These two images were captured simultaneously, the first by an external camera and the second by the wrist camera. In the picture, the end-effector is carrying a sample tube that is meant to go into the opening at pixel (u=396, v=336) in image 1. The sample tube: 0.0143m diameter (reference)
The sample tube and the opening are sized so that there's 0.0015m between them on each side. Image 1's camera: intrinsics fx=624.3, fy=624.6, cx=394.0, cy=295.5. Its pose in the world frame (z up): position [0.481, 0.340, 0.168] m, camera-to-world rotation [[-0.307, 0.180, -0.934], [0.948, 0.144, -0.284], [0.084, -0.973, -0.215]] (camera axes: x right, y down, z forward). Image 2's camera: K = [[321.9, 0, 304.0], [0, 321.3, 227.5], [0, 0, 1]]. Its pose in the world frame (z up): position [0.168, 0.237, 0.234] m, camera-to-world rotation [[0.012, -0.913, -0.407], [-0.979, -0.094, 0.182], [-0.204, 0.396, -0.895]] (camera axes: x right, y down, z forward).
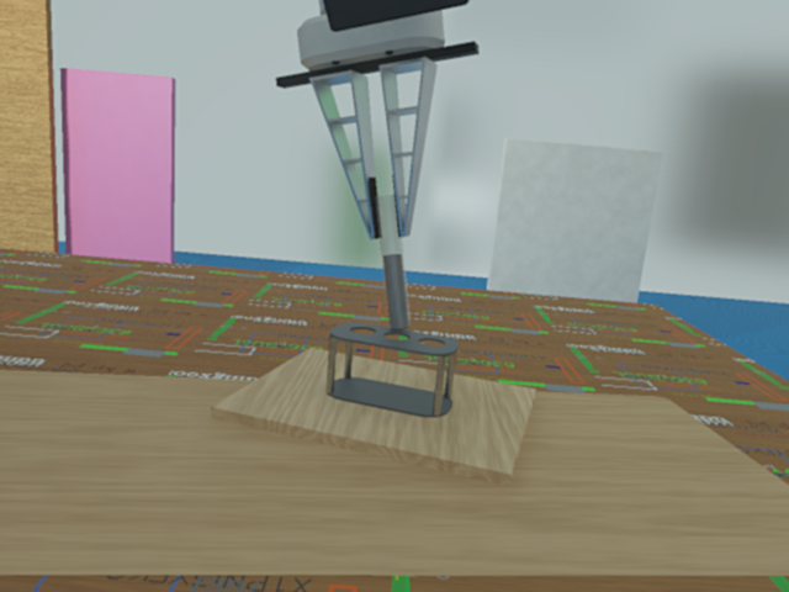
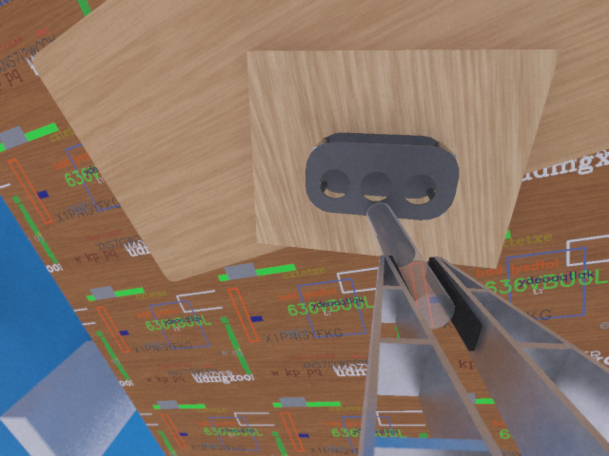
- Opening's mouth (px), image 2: [376, 187]
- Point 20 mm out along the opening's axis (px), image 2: [375, 198]
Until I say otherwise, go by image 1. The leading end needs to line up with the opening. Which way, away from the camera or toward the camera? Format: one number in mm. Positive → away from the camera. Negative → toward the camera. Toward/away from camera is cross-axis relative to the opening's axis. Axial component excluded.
-14.9
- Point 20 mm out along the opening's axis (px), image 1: [399, 305]
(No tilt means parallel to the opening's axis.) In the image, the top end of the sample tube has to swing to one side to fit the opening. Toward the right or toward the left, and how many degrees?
Toward the right, 11°
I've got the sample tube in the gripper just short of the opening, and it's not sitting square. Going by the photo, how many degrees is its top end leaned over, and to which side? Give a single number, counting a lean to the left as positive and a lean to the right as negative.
11°
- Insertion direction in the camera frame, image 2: [0.20, -0.40, 0.90]
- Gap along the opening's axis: 1.4 mm
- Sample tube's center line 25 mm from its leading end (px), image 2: [388, 232]
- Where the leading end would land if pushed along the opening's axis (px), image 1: [399, 330]
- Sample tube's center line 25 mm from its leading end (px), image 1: [395, 290]
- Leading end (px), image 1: [399, 327]
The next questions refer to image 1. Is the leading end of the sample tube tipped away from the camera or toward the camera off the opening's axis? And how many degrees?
3 degrees toward
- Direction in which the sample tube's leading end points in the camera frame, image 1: [0.10, 0.98, 0.15]
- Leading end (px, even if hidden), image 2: [378, 213]
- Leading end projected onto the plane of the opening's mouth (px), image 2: [378, 212]
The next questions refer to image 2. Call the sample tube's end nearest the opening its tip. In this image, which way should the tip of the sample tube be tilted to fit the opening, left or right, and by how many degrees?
Right, 11 degrees
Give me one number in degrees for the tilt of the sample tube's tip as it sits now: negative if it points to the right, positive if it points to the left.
+11°
